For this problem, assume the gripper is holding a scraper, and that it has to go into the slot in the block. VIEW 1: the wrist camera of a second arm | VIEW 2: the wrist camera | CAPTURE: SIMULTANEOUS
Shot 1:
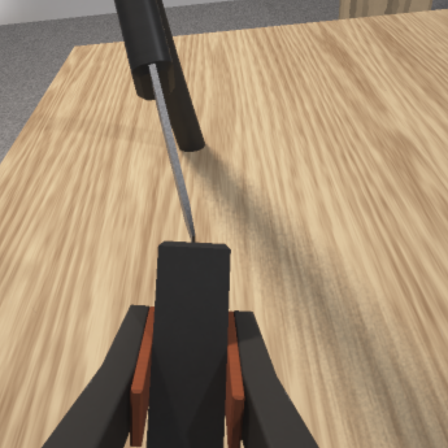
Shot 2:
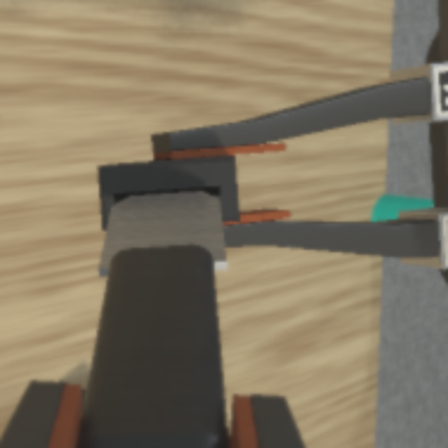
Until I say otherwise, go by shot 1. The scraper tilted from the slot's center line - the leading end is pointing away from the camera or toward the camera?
Toward

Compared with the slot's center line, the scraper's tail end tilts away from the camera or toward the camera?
Away

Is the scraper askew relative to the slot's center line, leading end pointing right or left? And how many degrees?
Right, 16.5 degrees

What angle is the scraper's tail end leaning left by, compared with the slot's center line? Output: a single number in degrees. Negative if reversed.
16.5

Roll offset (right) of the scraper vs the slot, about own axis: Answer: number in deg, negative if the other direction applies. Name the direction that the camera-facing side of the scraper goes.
0.0

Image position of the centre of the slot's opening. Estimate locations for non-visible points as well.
(193, 248)

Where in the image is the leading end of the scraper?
(193, 241)

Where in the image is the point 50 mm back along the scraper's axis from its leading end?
(152, 73)

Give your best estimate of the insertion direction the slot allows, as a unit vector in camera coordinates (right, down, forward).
[-0.05, 0.98, -0.17]

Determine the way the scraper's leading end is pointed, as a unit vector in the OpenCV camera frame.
[0.23, 0.95, -0.21]

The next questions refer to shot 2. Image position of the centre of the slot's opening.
(166, 194)

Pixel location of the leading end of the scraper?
(166, 195)

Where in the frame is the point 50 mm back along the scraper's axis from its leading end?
(162, 277)

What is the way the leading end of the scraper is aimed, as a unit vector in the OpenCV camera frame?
[0.07, -0.33, 0.94]

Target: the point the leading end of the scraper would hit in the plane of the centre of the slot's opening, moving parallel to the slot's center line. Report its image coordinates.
(166, 194)

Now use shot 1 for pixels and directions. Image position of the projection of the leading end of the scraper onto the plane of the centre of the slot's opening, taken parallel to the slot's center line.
(193, 248)
